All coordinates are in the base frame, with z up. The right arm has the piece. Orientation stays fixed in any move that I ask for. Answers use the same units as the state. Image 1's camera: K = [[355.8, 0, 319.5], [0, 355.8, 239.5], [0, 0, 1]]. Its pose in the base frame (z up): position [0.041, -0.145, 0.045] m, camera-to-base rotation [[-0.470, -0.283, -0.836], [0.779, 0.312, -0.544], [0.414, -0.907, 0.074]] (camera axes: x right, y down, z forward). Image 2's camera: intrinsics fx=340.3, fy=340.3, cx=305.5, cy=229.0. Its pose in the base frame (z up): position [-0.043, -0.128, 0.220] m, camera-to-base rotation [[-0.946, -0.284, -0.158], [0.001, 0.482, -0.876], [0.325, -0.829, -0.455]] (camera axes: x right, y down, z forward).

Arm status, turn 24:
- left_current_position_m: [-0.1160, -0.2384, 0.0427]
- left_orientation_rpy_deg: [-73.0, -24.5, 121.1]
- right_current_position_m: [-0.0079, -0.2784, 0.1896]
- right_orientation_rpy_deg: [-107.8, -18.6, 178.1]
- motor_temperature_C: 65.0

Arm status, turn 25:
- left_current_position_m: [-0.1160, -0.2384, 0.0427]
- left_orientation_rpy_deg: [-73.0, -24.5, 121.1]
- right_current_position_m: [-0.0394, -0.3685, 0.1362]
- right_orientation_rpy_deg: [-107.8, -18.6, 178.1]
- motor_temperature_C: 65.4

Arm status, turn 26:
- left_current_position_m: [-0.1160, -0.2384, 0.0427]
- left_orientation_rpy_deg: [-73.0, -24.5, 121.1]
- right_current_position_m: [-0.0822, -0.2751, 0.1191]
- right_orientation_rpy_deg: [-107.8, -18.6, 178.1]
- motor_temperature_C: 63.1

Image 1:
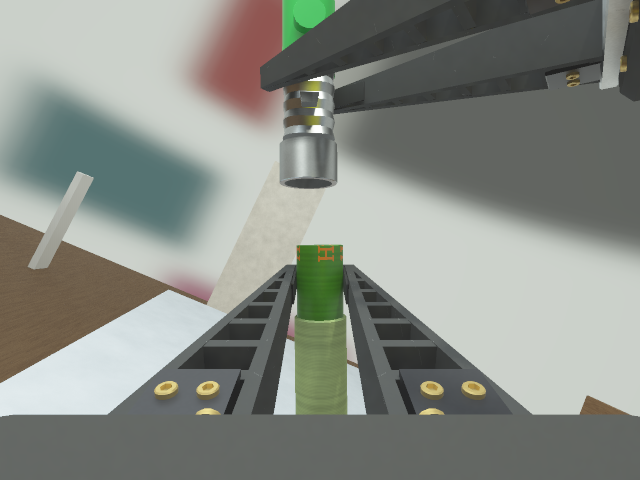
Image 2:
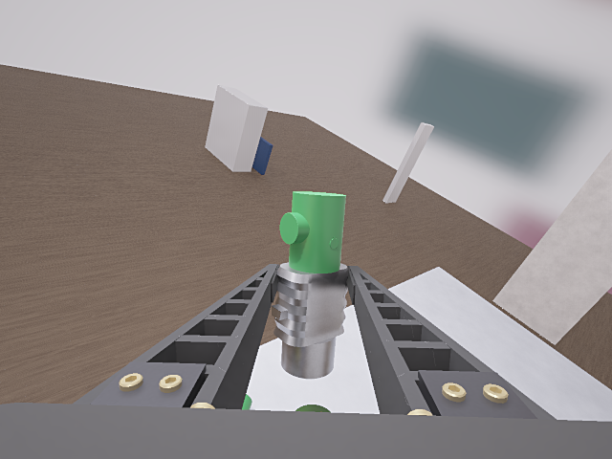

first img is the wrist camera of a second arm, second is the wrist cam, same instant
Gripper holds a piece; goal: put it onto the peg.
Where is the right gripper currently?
[-0.0822, -0.2751, 0.1191]
